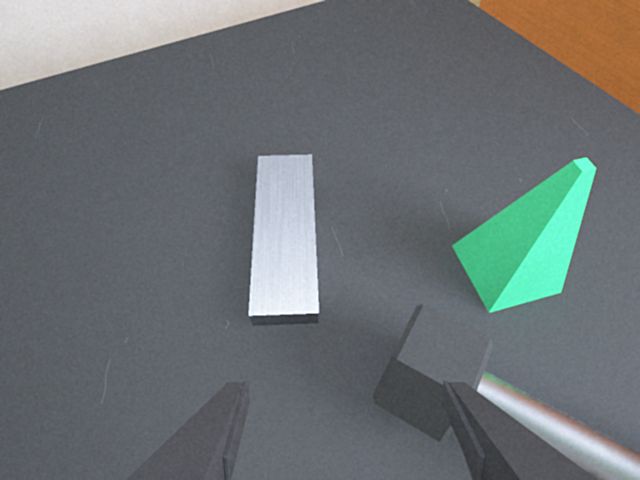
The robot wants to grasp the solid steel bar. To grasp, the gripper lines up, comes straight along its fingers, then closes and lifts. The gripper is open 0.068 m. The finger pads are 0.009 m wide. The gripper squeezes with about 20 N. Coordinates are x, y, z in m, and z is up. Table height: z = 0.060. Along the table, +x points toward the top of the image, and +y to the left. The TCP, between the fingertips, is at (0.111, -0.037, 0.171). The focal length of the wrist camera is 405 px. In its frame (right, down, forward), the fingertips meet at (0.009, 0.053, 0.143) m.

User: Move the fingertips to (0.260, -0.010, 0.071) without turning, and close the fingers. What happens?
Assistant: It's held firmly, and lifts cleanly.

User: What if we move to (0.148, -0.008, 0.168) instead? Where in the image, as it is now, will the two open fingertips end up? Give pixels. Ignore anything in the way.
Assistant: (186, 299) and (353, 299)

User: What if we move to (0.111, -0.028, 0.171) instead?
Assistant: (223, 391) and (416, 391)

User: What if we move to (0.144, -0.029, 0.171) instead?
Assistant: (236, 305) and (407, 305)

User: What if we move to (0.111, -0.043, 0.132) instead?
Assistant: (274, 413) and (431, 413)
